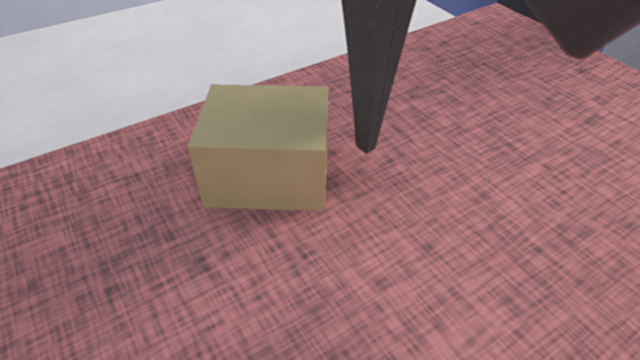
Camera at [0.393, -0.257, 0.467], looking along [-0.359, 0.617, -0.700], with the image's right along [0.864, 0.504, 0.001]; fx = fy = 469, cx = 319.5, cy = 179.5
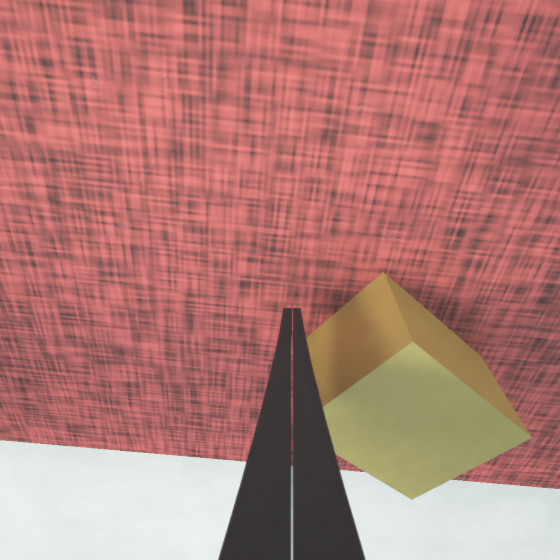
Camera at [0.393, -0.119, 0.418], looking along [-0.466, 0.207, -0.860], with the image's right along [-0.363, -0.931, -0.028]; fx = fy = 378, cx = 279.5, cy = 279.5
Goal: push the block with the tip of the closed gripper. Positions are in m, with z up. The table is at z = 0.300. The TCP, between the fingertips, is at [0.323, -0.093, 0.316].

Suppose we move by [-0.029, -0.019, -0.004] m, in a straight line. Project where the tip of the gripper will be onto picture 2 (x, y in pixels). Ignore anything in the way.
[367, 356]

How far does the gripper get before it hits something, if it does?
About 0.013 m

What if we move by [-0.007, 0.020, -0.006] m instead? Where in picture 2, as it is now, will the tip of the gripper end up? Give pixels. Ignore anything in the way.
[247, 335]

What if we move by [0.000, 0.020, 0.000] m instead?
[236, 332]

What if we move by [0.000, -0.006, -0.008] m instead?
[307, 297]
